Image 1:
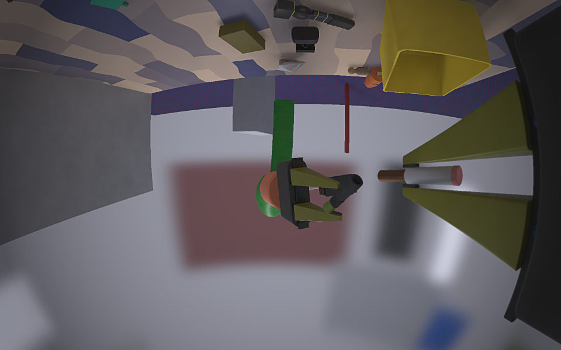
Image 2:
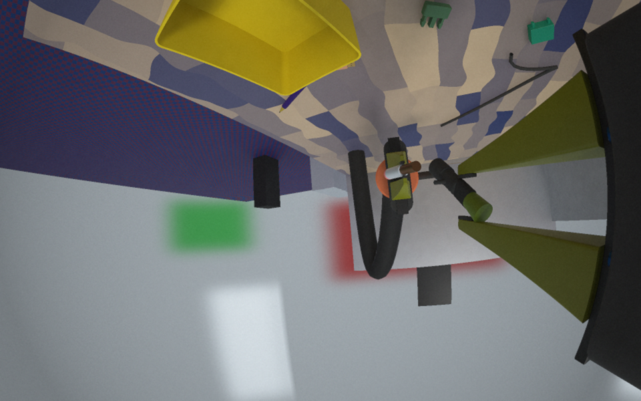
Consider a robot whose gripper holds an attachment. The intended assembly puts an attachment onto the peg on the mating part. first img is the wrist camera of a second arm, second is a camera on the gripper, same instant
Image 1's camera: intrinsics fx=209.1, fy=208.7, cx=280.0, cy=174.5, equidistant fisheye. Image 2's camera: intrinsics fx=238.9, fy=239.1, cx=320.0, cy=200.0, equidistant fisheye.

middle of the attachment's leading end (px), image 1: [357, 180]
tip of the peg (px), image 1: [381, 175]
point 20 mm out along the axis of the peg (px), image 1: [365, 175]
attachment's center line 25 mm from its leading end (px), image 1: [343, 193]
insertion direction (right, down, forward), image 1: [0.35, 0.00, -0.94]
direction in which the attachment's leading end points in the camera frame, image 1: [0.27, -0.55, -0.79]
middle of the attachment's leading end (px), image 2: [436, 166]
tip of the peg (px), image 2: [416, 166]
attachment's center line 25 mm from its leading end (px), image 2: [453, 182]
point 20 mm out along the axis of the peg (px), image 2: [427, 163]
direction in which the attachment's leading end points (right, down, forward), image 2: [-0.10, -0.55, 0.83]
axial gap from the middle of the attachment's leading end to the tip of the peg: 28 mm
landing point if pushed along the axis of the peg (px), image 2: [419, 170]
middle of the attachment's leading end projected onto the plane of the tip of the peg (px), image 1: [379, 180]

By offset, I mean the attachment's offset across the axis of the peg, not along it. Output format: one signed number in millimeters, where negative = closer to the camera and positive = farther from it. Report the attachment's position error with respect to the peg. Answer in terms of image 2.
2

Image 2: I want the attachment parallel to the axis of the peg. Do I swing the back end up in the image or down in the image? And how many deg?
up, 32°
